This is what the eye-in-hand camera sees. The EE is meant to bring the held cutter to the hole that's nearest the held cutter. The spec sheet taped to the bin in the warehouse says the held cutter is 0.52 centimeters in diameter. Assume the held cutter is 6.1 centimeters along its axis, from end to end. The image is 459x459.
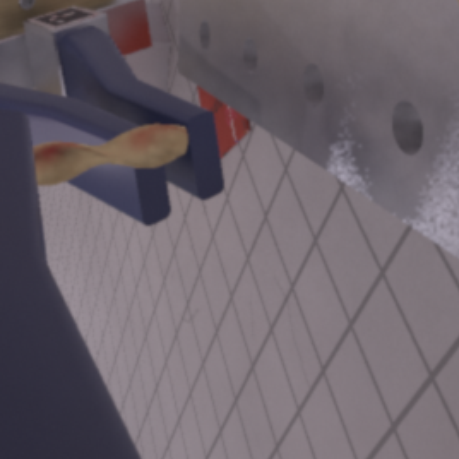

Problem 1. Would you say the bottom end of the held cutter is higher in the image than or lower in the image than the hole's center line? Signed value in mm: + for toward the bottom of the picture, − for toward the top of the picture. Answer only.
1.5
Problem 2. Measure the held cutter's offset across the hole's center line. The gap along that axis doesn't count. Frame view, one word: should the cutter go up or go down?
up
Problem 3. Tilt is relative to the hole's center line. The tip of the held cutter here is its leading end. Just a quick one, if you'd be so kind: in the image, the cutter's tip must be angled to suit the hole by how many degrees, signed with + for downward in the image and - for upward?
+9°
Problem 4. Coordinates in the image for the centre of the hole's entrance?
(407, 127)
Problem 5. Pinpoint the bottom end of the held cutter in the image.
(183, 140)
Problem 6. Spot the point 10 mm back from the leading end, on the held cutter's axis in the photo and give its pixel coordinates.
(107, 153)
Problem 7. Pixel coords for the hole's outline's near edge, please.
(422, 127)
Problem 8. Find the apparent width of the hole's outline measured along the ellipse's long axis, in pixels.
56
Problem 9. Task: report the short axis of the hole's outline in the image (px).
30
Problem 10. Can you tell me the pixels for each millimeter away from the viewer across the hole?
4.4
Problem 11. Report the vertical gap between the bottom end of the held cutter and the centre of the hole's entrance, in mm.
30.0
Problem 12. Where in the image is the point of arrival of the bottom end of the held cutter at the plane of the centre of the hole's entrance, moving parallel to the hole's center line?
(406, 139)
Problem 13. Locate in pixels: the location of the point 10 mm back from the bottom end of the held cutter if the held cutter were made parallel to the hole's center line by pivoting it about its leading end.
(106, 140)
